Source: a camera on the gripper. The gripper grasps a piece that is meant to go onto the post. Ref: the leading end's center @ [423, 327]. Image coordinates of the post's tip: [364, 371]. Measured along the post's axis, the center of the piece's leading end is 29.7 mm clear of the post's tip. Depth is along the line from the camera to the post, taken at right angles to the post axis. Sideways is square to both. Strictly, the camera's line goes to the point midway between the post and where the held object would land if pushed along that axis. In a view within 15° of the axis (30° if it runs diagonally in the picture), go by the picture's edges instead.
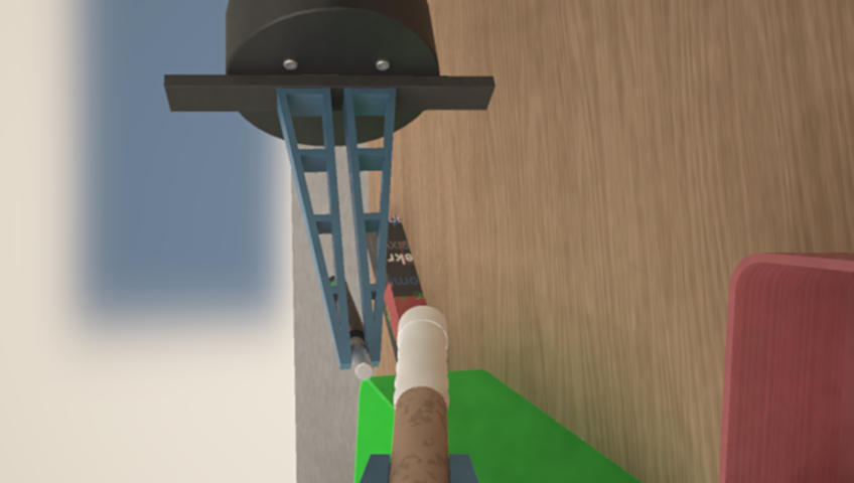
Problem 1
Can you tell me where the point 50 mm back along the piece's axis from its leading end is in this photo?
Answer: [420, 445]

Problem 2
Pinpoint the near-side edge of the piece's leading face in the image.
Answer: [413, 307]

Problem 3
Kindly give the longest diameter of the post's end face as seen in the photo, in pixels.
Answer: 18 px

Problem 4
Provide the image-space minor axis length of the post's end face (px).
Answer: 17 px

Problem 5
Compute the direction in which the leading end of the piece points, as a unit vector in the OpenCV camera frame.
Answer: [0.00, -0.33, 0.94]

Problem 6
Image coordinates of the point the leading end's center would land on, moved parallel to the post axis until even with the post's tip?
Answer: [403, 298]

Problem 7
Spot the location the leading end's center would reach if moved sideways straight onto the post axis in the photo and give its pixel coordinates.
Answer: [378, 411]

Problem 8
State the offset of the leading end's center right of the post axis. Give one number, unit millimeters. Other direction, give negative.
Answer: 20

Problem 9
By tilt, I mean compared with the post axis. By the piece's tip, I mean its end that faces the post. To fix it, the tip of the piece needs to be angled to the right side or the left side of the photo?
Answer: It needs to be angled to the left side.

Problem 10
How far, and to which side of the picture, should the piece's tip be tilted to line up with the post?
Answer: 15° to the left

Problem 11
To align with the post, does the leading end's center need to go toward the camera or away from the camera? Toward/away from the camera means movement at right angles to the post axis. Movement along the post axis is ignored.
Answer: Away

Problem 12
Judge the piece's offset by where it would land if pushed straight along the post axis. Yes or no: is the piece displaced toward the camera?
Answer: Yes

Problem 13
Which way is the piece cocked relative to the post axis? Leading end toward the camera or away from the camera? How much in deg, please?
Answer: Toward, 4°

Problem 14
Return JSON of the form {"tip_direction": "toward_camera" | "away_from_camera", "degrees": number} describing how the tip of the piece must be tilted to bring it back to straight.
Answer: {"tip_direction": "away_from_camera", "degrees": 4}

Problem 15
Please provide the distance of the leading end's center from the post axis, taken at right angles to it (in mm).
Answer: 25 mm
